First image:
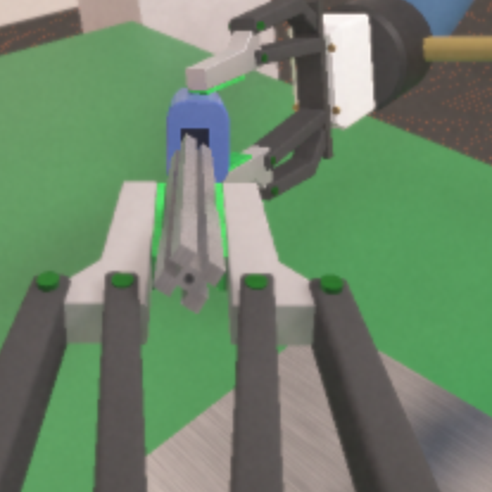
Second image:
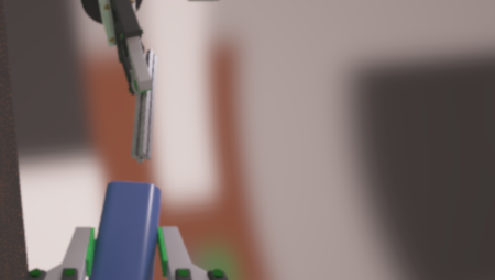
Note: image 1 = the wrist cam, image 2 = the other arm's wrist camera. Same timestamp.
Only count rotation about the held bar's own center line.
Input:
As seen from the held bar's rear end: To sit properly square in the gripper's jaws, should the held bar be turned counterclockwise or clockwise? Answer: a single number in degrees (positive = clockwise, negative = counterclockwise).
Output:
-31.7
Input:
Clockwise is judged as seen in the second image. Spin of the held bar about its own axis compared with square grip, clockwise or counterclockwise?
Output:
counterclockwise
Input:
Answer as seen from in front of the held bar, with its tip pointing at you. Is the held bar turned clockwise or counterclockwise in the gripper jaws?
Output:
counterclockwise
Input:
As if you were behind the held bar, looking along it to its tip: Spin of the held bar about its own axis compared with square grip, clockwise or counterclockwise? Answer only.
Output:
clockwise
